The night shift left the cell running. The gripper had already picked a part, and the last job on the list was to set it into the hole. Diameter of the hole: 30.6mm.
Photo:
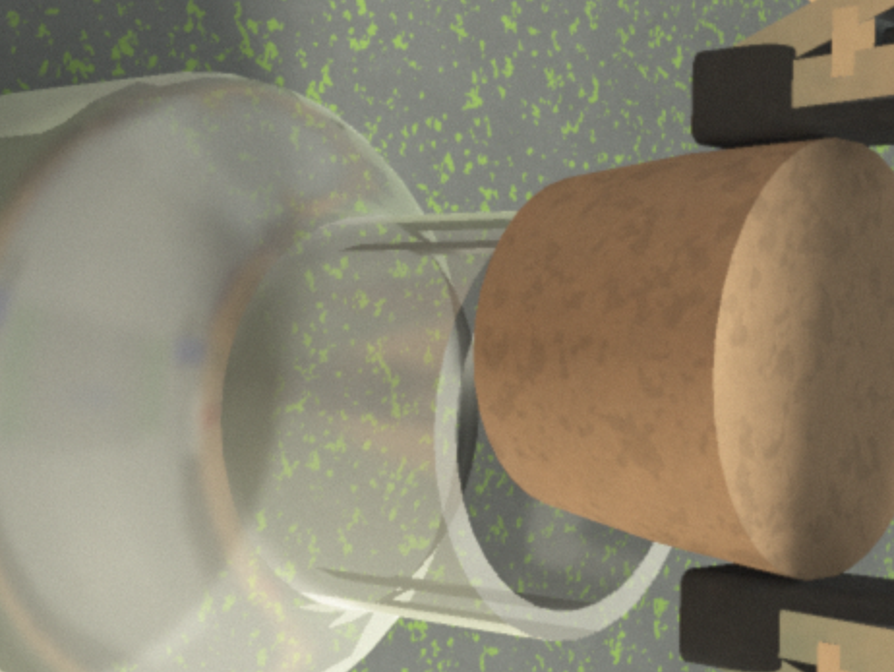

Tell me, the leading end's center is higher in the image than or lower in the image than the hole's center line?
Higher
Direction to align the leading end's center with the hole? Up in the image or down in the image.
Down
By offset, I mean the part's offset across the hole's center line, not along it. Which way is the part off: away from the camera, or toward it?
toward
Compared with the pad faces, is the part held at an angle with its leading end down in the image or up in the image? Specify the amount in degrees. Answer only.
2.4 degrees up
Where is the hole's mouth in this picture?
(579, 424)
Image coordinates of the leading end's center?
(582, 342)
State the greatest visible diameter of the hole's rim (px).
372
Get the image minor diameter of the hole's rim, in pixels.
226
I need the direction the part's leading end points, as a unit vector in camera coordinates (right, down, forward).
[-0.77, -0.06, 0.63]
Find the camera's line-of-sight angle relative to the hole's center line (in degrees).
52.6
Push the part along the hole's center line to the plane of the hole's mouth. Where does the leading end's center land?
(560, 341)
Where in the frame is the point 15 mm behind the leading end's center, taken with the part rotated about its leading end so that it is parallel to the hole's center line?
(741, 346)
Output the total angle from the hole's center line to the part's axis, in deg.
2.2
